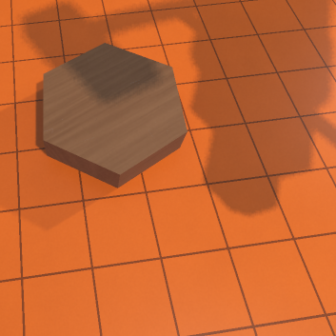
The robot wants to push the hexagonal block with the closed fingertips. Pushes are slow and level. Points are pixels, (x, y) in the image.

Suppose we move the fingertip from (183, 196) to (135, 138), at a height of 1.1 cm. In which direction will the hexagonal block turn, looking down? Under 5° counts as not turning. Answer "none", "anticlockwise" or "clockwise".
none
